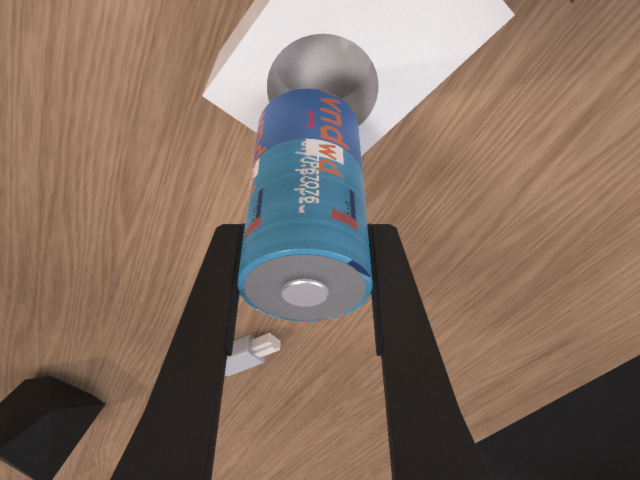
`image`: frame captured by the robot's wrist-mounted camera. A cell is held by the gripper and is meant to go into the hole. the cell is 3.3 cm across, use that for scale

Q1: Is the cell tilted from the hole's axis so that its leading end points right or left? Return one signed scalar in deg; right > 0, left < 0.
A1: 0
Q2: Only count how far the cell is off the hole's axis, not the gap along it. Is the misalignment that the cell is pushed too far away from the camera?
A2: Yes
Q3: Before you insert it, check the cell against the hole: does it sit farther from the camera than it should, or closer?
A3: Farther
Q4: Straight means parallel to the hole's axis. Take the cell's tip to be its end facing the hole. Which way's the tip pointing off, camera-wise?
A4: Toward the camera.
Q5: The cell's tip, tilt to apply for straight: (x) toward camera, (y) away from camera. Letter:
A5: y
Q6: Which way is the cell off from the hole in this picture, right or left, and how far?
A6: Left, 4.3 mm
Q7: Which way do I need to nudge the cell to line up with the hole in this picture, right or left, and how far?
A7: Right, 4.3 mm
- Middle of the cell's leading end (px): [308, 131]
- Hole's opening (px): [322, 90]
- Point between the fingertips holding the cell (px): [306, 228]
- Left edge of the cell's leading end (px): [258, 131]
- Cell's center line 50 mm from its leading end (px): [305, 254]
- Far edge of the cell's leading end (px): [308, 168]
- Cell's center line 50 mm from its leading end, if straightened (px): [304, 239]
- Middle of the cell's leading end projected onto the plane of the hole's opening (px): [308, 128]
